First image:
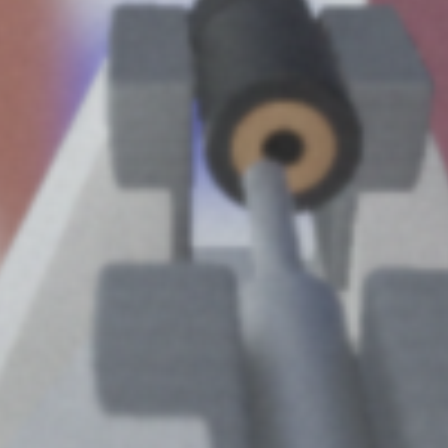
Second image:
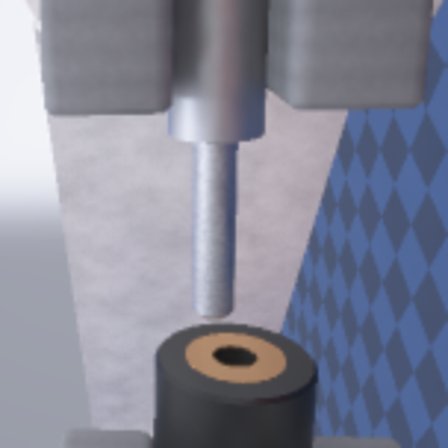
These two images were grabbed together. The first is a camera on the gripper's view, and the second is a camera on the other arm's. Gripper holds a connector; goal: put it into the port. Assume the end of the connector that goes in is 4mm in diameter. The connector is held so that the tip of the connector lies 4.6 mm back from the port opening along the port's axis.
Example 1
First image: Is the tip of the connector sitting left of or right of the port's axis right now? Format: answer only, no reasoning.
left
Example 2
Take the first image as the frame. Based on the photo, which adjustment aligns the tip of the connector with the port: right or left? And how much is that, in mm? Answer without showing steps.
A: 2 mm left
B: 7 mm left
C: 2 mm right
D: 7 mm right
C
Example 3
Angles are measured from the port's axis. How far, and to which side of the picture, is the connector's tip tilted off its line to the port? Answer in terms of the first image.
2° to the right
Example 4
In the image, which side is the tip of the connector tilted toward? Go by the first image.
Right
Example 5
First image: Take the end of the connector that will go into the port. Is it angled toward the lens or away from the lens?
Toward the lens
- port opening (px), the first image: [283, 148]
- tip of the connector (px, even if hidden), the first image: [265, 174]
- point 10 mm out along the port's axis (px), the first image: [299, 208]
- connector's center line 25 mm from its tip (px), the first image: [299, 392]
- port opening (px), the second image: [234, 356]
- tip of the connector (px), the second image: [213, 313]
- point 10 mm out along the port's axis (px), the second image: [239, 261]
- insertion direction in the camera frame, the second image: [0.00, 0.98, 0.22]
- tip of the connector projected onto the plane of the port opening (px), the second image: [211, 356]
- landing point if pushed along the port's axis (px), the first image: [259, 148]
